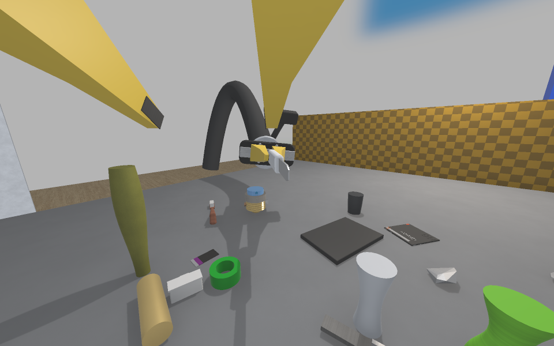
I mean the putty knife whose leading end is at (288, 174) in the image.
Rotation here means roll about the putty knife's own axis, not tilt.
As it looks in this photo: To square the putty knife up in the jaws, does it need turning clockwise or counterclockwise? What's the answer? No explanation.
clockwise
